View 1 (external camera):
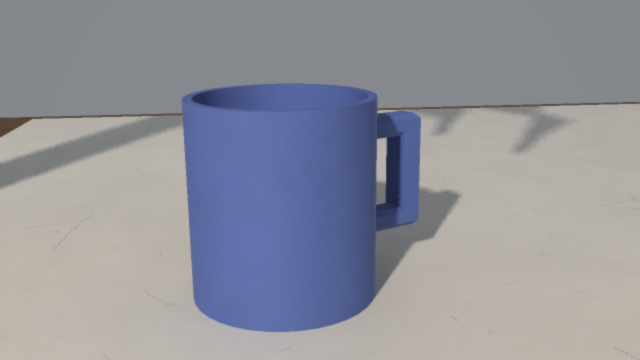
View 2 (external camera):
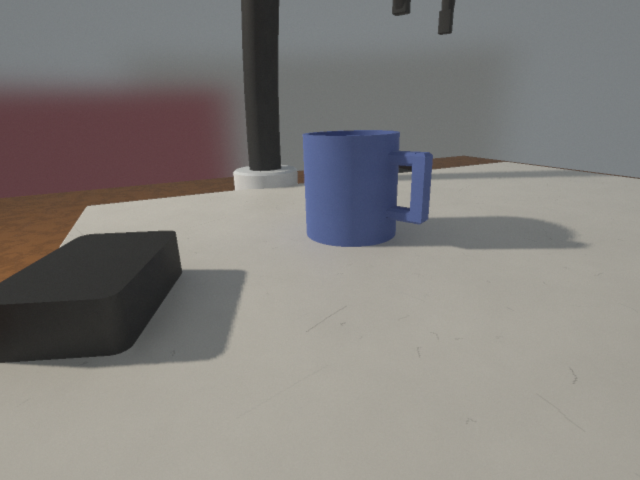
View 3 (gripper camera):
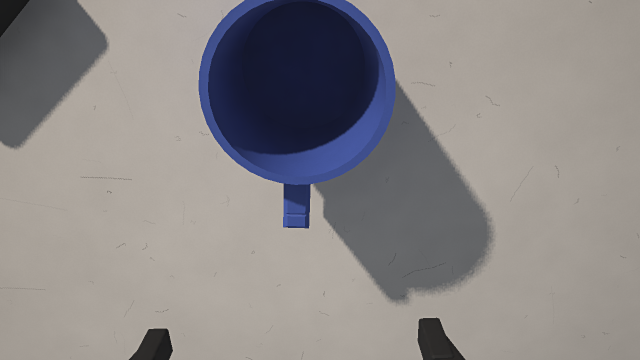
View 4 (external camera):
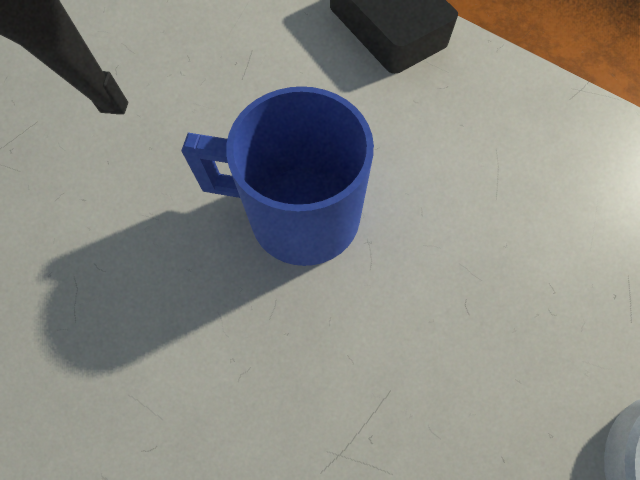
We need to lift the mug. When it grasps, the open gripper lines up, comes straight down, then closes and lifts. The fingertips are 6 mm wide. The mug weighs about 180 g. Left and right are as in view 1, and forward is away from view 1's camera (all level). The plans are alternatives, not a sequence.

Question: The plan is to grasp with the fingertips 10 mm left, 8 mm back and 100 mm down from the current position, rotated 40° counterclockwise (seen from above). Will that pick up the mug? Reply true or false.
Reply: false

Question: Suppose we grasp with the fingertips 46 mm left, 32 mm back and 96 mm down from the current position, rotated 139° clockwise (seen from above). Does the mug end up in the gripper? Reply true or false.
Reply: false

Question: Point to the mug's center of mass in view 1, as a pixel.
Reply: (296, 208)

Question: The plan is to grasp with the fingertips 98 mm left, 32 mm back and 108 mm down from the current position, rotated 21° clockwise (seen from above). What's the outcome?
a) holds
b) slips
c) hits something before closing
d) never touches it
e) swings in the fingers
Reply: d

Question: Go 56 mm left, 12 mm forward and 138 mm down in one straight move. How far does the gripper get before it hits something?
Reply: About 72 mm

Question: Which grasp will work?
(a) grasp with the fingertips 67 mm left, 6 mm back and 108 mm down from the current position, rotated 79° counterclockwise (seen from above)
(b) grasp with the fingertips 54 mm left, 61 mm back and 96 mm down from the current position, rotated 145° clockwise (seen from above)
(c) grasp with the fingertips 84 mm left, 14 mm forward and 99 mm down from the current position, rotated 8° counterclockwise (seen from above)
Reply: (c)

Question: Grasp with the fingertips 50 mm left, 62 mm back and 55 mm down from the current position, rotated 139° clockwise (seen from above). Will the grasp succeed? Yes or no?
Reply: No

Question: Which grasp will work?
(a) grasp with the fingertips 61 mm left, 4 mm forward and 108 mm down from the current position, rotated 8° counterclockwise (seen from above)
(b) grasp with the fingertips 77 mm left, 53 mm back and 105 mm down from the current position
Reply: (a)

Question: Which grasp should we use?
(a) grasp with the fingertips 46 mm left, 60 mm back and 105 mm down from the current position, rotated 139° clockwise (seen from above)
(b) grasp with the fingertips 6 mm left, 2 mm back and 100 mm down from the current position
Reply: (b)

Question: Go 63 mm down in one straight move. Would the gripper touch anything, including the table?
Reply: No.
